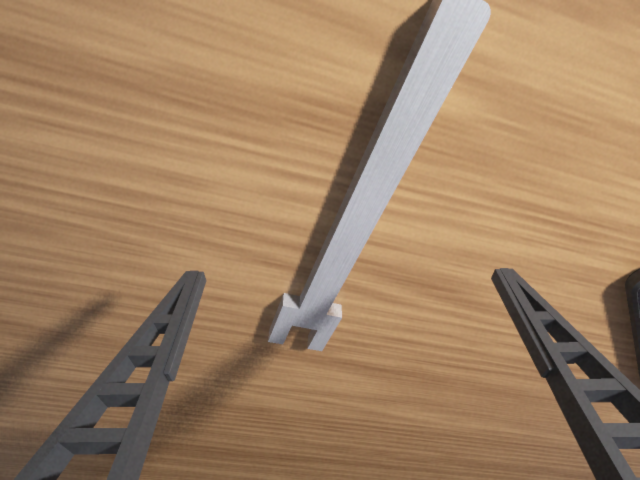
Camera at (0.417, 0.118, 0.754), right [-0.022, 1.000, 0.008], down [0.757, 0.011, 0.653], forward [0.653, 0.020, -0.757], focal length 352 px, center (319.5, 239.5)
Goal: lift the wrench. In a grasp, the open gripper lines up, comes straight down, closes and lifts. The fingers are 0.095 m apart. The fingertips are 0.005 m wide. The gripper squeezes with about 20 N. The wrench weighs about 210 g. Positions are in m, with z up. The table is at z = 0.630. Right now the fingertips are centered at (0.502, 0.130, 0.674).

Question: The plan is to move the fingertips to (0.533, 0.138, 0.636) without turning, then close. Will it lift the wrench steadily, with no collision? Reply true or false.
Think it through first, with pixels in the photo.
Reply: Open fingertips: (254, 261) and (456, 260)
Their height above the table: 0.006 m
Way in: clear.
The fingers overlap it by 0.003 m from their tips.
Width at the pads: 0.015 m
Once gripped, the pads press on it about 15° from head-on.
Weight: about 210 g
Center of mass: (344, 242), 0.011 m horizontally from the middle of where it's gripped
The pads can hold that.
Answer: true

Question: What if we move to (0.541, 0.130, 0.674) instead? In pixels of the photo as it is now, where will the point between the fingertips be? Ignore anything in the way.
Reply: (341, 340)

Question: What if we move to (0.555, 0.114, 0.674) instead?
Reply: (301, 359)

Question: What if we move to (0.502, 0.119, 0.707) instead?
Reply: (314, 369)
